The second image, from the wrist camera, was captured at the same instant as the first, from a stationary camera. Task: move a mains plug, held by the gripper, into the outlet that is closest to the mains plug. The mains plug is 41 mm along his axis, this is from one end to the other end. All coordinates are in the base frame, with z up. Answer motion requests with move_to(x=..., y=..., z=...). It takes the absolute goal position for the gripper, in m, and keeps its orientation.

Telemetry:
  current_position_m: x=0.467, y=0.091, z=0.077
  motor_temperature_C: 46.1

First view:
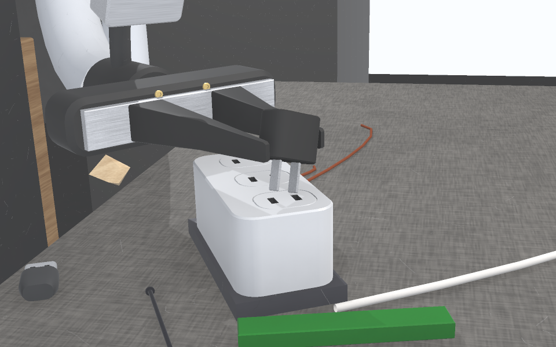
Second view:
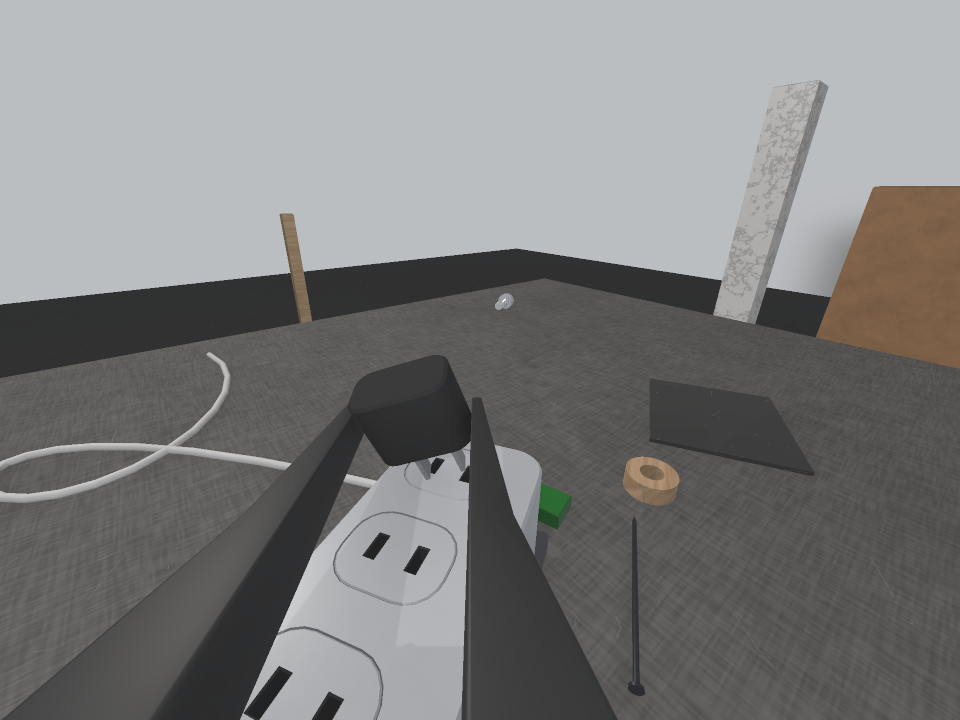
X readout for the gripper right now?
0.467
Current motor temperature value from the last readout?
46.1 C
